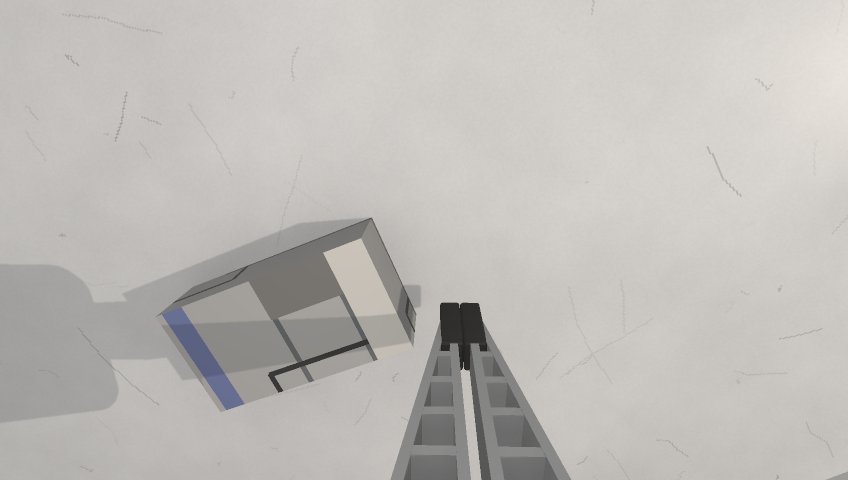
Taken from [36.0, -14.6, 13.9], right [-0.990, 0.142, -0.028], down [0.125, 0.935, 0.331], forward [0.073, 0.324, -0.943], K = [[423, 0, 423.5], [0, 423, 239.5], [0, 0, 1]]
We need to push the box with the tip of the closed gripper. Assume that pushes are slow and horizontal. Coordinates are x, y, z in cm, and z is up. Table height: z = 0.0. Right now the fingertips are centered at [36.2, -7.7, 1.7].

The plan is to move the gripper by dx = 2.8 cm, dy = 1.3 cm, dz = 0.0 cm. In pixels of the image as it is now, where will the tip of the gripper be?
[380, 357]

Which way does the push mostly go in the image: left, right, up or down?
left

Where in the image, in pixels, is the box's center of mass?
[295, 315]

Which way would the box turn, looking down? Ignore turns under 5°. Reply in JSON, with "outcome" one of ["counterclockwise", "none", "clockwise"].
{"outcome": "clockwise"}
